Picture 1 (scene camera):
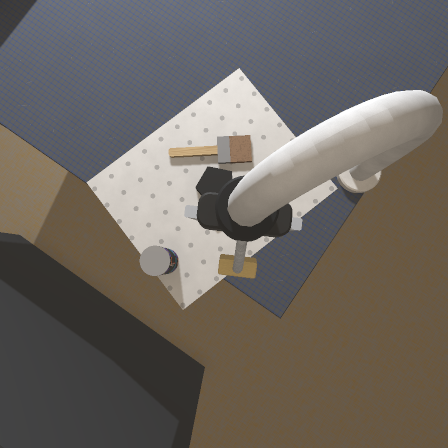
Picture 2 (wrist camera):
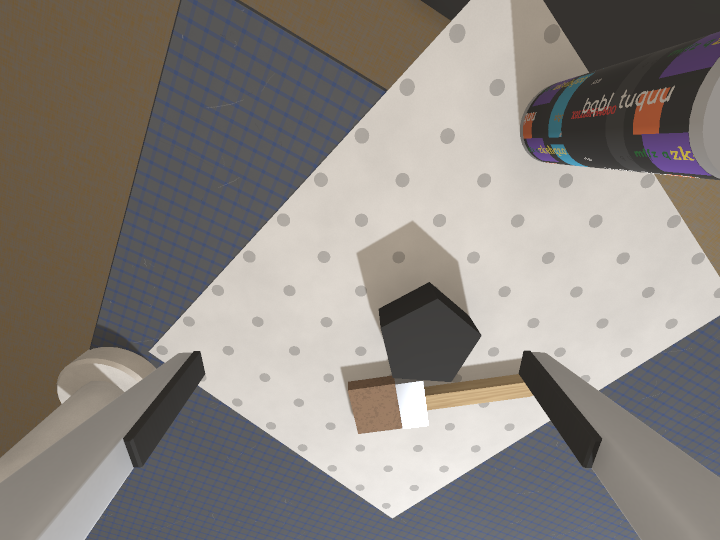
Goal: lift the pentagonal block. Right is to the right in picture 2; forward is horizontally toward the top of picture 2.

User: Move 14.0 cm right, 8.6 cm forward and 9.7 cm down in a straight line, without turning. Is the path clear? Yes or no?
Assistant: No
